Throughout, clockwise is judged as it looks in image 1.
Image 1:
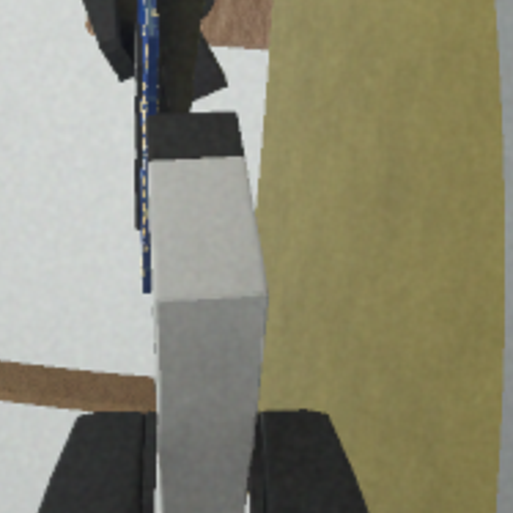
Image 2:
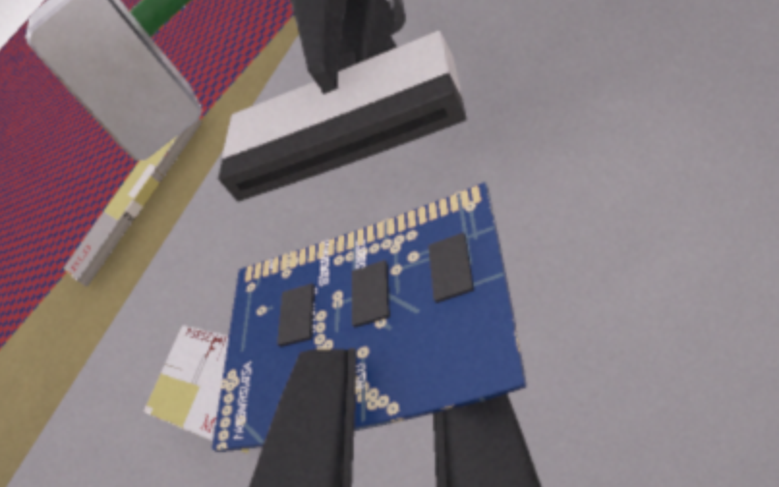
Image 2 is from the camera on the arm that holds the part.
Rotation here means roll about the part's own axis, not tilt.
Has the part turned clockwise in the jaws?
Yes
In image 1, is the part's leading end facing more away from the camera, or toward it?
Toward
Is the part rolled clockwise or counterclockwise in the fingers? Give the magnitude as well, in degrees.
Clockwise, 26 deg
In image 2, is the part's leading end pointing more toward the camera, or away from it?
Away
